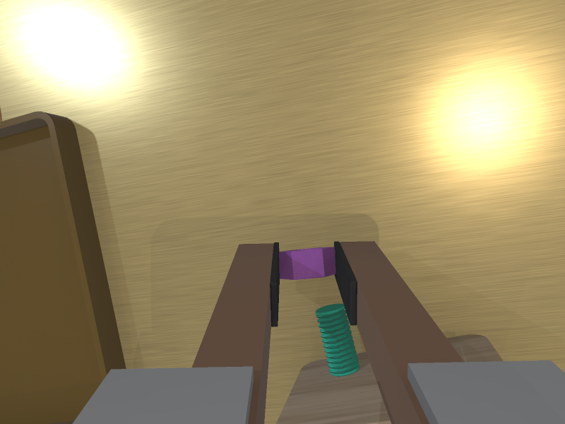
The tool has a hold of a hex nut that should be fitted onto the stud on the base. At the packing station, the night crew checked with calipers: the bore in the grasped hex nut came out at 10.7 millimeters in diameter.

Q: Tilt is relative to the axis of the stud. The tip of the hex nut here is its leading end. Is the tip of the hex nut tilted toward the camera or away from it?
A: toward
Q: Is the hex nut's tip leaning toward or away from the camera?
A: It's leaning toward the camera.
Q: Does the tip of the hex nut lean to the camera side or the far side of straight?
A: It leans to the camera side, by 3.2°.
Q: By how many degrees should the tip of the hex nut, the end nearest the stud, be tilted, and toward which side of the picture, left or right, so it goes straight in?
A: 8.4° to the right
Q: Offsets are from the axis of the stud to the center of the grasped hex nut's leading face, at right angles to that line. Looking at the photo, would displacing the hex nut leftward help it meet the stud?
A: No
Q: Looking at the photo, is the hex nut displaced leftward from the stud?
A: Yes
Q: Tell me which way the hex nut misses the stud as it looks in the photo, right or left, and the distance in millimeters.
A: Left, 4 millimeters
